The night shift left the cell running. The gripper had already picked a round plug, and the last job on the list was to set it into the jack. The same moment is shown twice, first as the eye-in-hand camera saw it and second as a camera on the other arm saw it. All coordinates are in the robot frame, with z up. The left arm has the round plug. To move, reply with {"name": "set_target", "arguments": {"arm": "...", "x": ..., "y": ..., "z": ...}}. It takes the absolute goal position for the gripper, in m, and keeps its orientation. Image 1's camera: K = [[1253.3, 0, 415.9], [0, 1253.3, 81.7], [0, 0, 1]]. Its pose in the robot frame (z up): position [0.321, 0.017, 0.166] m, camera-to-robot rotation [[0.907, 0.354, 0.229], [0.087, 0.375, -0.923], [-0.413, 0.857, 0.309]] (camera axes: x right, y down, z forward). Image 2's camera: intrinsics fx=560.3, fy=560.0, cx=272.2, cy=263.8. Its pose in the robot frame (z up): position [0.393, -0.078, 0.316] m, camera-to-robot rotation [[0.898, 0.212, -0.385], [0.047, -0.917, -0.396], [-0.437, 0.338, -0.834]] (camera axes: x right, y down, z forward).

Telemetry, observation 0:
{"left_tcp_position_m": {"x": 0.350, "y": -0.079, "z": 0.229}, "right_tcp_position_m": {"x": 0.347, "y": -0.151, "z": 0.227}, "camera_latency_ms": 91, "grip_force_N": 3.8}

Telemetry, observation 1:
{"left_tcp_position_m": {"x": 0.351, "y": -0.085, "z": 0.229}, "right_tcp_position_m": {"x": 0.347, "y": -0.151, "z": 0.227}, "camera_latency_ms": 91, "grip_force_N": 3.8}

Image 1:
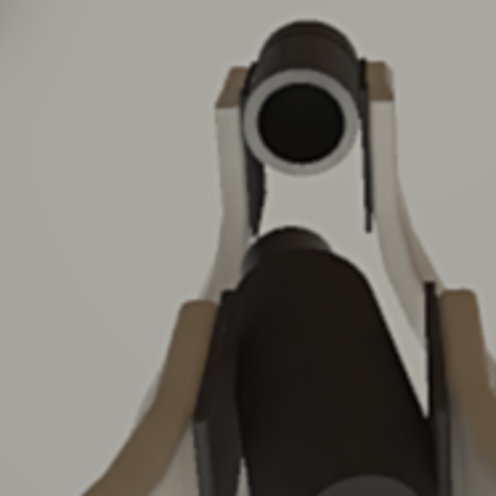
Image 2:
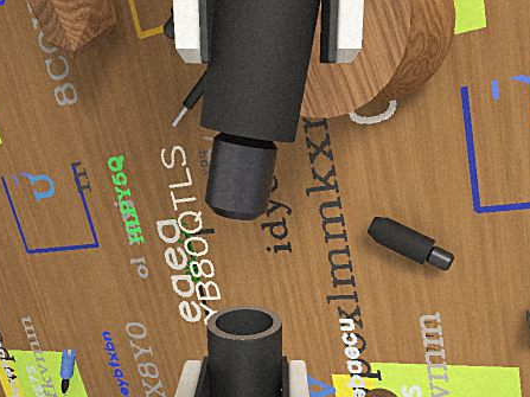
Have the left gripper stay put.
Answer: {"name": "set_target", "arguments": {"arm": "left", "x": 0.351, "y": -0.085, "z": 0.229}}
